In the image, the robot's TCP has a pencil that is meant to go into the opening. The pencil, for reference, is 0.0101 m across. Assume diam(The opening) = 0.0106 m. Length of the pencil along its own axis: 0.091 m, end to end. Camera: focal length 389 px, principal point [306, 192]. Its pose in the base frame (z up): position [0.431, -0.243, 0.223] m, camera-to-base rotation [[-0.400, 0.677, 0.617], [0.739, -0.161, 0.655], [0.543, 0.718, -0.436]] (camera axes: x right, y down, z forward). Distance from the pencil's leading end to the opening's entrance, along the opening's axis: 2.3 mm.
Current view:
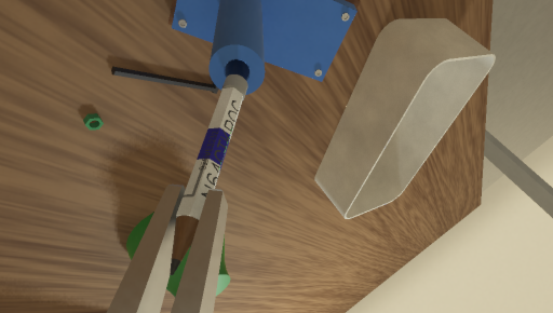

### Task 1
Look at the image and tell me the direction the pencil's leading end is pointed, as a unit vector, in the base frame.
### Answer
[-0.24, 0.59, -0.77]
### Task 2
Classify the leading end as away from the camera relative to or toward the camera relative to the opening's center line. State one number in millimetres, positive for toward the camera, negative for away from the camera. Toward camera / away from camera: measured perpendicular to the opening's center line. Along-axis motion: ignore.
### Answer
-4
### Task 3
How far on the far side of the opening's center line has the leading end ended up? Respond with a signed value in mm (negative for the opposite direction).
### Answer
4
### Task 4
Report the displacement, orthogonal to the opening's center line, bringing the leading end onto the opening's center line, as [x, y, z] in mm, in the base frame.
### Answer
[-3.8, -1.0, -0.6]
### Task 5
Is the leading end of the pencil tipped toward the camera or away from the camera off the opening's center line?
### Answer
toward
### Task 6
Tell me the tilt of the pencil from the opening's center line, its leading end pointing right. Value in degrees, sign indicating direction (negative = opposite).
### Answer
10
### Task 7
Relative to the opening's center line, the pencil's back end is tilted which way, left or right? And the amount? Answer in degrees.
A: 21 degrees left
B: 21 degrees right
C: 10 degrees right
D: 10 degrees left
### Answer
D
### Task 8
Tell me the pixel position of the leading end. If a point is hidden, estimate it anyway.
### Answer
[237, 82]
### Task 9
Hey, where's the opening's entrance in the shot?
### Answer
[237, 71]
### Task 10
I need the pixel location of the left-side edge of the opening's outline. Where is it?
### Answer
[224, 70]
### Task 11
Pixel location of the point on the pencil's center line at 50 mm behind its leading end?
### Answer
[206, 170]
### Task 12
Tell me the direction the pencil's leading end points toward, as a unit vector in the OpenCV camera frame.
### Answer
[0.12, -0.81, 0.58]
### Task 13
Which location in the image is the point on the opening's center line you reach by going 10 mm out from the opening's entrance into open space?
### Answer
[236, 83]
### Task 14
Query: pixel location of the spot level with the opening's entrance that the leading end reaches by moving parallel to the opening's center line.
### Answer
[237, 79]
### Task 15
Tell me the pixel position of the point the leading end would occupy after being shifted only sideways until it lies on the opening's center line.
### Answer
[237, 74]
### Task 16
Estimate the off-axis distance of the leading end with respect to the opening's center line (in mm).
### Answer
4 mm
